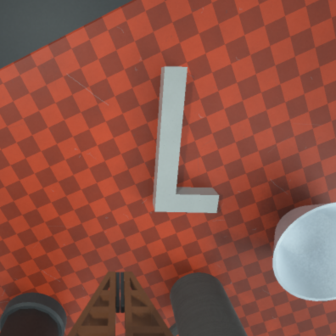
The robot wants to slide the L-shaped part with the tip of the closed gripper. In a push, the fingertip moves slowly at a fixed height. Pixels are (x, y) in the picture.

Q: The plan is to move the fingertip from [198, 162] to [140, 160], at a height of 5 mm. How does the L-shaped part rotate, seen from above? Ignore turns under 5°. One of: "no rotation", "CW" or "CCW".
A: CW
